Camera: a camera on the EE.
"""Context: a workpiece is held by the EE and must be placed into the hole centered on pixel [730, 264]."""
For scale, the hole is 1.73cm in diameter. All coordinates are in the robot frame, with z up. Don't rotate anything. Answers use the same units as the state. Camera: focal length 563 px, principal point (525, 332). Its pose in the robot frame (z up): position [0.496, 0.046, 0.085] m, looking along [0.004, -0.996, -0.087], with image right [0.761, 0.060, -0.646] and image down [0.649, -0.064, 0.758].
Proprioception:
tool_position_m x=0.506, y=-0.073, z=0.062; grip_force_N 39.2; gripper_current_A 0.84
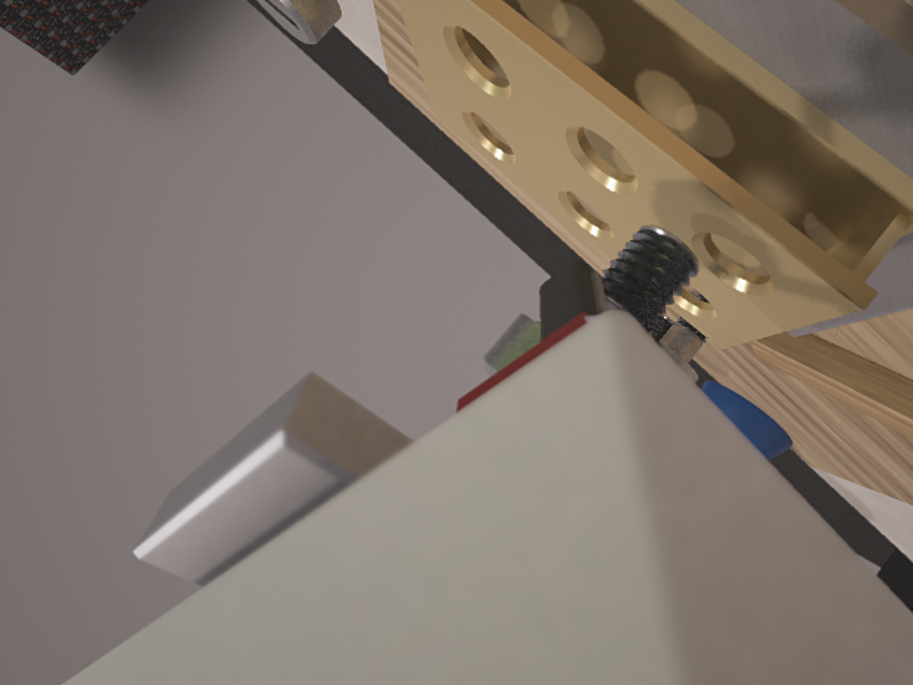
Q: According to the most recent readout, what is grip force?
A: 39.2 N
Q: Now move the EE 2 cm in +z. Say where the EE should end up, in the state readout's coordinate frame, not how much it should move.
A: x=0.506, y=-0.073, z=0.082
